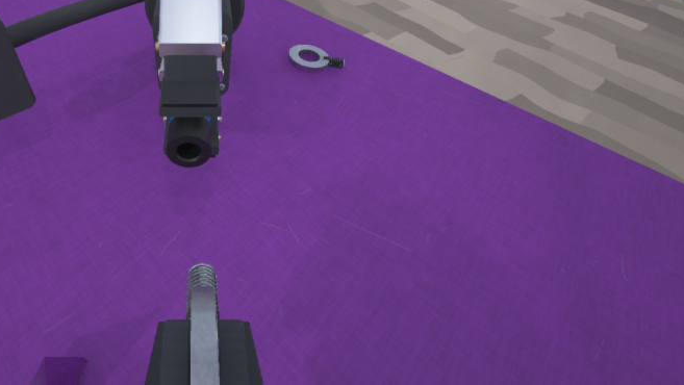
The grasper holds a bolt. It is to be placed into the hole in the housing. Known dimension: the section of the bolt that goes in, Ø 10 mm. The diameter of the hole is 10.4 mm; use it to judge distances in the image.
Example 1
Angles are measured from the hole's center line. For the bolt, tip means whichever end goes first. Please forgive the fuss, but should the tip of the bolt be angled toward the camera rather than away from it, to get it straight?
Yes
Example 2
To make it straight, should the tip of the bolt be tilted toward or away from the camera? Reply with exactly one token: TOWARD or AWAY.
TOWARD
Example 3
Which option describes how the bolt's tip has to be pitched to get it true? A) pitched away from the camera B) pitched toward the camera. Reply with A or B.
B
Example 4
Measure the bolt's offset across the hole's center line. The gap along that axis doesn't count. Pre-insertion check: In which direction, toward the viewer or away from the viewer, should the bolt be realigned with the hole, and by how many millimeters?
Toward the viewer, 9.0 mm
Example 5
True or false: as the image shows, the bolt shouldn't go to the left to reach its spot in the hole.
False
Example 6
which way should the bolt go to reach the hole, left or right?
left
